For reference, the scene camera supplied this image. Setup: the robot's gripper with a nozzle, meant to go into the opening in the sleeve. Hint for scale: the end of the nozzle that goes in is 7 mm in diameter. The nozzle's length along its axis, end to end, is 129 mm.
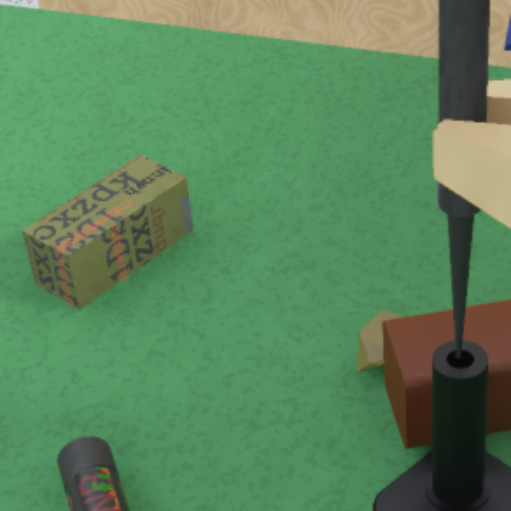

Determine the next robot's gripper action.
Shift the nozzle 0.6 mm further from the camera. Then push it straight in.
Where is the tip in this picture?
(458, 356)
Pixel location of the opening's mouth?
(460, 359)
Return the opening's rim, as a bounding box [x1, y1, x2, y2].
[446, 349, 474, 368]
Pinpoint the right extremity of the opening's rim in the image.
(474, 359)
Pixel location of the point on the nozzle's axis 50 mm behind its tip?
(460, 206)
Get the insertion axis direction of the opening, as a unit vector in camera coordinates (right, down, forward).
[0.04, 0.74, 0.67]
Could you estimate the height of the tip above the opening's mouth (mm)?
1.5 mm
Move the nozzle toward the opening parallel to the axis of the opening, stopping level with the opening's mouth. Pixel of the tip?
(458, 360)
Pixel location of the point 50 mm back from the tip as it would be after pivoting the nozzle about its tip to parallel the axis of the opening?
(460, 206)
